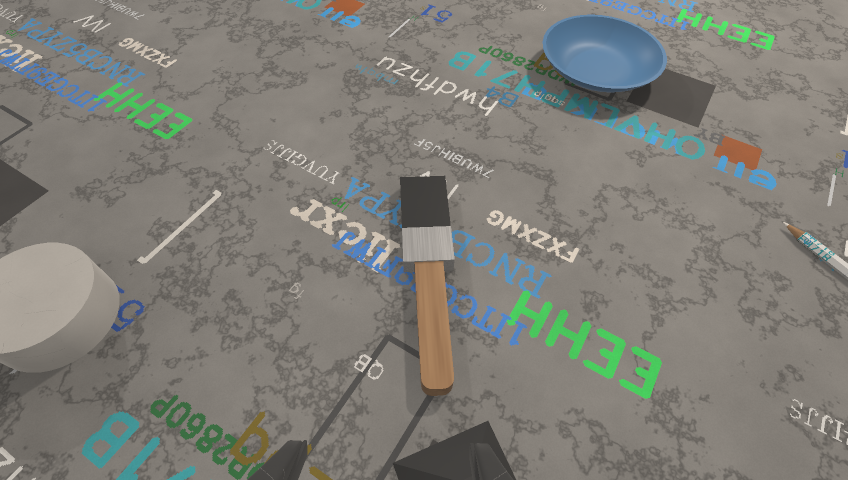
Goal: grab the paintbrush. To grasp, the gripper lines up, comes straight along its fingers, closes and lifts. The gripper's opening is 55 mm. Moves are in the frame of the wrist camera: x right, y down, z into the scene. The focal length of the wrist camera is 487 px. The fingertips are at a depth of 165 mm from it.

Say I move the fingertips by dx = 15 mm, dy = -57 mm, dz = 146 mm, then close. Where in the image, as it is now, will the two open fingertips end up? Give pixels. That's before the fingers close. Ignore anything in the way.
(386, 260) and (472, 262)

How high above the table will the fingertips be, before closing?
7 mm

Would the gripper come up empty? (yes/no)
no

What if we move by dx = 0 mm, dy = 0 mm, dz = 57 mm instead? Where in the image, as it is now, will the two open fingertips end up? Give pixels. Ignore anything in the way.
(337, 393) and (457, 395)

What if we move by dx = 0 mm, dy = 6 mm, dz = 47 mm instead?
(333, 416) and (459, 418)

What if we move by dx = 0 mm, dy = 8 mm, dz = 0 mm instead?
(308, 472) and (470, 474)

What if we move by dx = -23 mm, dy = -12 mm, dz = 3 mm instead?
(241, 409) and (401, 412)
